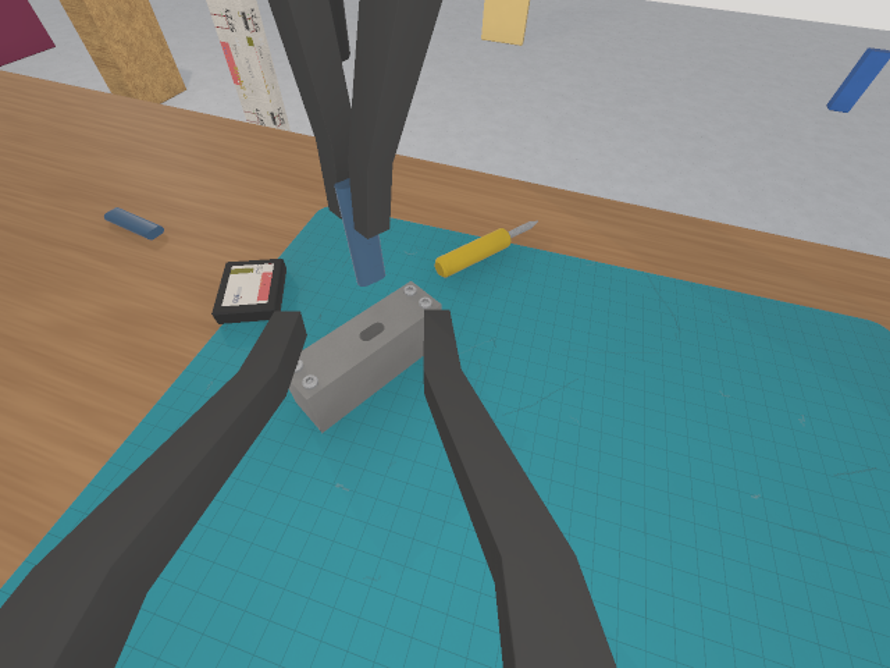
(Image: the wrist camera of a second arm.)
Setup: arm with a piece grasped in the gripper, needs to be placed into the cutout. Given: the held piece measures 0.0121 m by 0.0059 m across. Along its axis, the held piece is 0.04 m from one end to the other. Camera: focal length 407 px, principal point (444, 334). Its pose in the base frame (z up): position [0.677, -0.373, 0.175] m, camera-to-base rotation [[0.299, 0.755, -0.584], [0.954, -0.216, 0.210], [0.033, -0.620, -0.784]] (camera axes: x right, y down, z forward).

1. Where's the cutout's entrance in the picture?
(372, 331)
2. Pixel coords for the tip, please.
(371, 278)
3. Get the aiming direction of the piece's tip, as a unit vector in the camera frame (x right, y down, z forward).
[0.02, 0.68, 0.73]
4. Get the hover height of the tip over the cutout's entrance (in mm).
30 mm
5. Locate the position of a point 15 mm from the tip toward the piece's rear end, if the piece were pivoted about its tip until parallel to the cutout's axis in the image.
(367, 249)
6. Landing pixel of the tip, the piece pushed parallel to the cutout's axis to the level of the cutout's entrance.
(378, 326)
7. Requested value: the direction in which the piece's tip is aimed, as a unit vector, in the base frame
[0.09, 0.03, -1.00]
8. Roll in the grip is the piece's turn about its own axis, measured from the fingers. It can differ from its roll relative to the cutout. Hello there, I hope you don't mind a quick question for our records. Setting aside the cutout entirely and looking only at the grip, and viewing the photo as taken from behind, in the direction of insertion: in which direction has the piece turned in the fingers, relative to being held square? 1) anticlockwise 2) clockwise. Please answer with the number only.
2
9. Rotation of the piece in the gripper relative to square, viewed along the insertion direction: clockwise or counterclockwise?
Clockwise
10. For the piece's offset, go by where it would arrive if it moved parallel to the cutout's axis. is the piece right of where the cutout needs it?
yes
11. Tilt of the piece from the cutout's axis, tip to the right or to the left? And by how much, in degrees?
right, 2°
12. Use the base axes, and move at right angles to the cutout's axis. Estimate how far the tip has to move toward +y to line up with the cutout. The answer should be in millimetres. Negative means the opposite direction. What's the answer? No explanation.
-3
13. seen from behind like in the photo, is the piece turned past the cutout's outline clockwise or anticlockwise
clockwise
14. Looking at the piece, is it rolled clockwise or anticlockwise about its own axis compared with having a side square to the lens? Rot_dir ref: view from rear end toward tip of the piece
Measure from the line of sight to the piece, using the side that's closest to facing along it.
anticlockwise
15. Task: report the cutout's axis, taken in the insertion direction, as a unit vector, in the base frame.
[0.00, 0.00, -1.00]
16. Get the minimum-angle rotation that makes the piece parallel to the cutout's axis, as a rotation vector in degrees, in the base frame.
[-2, 5, 0]
